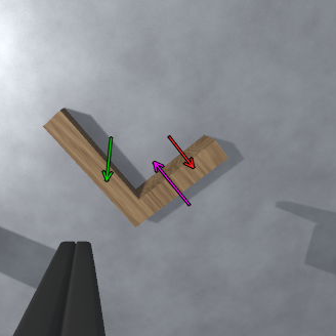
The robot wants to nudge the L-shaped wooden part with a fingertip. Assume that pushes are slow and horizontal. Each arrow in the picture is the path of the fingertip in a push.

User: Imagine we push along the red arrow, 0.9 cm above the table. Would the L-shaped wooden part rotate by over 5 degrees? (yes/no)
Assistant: yes

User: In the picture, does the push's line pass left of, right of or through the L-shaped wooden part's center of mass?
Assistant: Right of it

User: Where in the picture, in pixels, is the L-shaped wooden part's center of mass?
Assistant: [131, 171]

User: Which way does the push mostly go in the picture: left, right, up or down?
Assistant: down

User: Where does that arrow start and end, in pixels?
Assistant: From [169, 136] to [193, 167]
